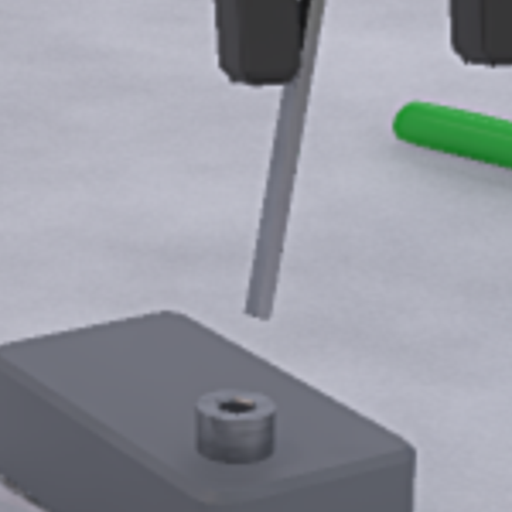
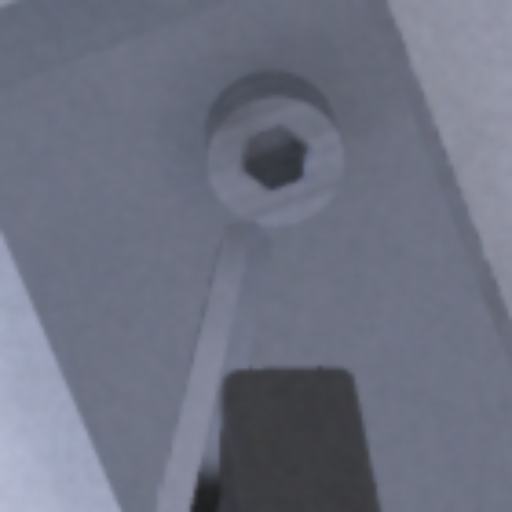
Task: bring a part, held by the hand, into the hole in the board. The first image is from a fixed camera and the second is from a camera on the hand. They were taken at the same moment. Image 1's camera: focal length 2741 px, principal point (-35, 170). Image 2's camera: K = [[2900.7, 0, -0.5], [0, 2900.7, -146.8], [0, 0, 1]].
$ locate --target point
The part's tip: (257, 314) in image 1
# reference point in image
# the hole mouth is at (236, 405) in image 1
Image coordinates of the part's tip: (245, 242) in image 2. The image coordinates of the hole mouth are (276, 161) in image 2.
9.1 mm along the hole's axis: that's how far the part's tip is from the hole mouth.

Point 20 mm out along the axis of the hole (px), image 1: (241, 217)
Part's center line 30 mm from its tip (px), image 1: (308, 22)
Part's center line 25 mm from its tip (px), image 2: (193, 472)
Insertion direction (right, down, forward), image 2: [0.03, -0.25, 0.97]
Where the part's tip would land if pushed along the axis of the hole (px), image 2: (236, 182)
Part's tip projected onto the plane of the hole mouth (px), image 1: (255, 399)
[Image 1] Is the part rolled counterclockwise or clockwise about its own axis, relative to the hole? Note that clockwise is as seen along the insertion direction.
Clockwise
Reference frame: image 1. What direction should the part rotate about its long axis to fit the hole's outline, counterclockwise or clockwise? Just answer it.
Counterclockwise
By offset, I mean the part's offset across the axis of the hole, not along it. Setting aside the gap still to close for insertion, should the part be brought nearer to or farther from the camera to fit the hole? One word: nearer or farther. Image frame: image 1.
nearer
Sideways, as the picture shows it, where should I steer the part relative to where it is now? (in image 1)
Further left
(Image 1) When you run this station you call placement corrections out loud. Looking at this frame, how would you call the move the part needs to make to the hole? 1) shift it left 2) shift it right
1
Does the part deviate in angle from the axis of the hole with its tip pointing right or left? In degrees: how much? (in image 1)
Left, 8°
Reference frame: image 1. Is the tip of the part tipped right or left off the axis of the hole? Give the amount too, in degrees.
Left, 8°
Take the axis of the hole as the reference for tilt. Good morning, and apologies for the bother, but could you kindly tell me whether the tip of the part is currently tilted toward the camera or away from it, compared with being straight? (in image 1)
Toward
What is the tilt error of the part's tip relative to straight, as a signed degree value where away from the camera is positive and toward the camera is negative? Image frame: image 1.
-5°
